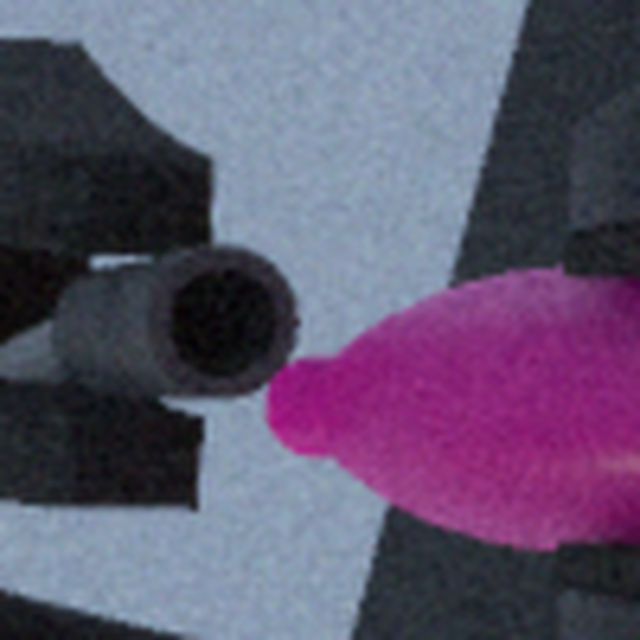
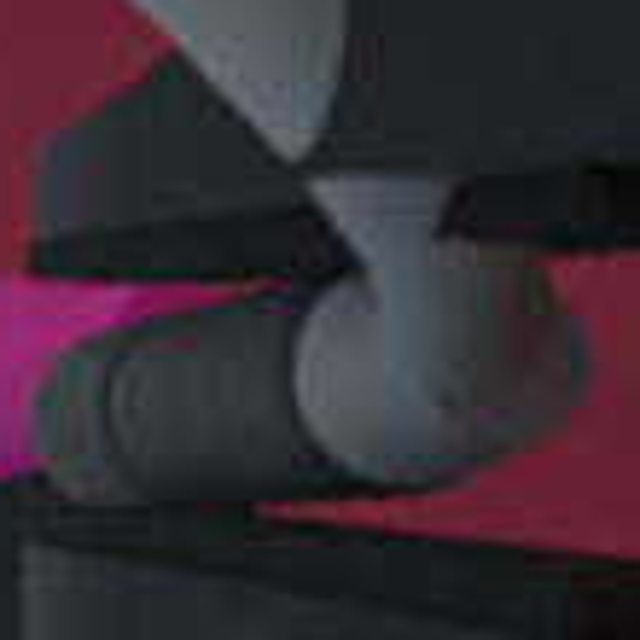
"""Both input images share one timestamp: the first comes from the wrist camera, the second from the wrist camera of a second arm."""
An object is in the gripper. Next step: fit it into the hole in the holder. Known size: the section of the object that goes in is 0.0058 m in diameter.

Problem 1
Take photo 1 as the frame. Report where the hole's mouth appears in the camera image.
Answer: (222,322)
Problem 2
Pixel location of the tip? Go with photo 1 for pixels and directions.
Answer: (313,406)
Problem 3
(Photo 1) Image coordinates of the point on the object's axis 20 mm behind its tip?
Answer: (453,407)
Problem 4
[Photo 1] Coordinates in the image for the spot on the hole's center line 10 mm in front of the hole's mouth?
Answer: (279,316)
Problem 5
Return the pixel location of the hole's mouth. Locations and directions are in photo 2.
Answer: (123,421)
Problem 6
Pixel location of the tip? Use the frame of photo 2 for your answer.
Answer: (175,331)
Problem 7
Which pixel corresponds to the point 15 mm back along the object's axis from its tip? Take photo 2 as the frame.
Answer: (51,361)
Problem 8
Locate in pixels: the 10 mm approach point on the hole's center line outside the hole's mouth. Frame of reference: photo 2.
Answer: (39,435)
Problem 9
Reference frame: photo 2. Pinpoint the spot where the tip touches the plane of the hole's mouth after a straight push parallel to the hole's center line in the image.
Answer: (209,323)
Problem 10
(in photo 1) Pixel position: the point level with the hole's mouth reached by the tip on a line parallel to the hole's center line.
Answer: (292,405)
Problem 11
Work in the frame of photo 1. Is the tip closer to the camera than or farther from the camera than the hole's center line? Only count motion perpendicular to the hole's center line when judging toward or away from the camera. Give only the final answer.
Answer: Farther
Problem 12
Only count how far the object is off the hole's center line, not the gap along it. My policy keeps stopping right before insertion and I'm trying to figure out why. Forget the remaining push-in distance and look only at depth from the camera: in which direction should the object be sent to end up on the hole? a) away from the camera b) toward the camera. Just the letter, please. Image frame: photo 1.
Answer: b
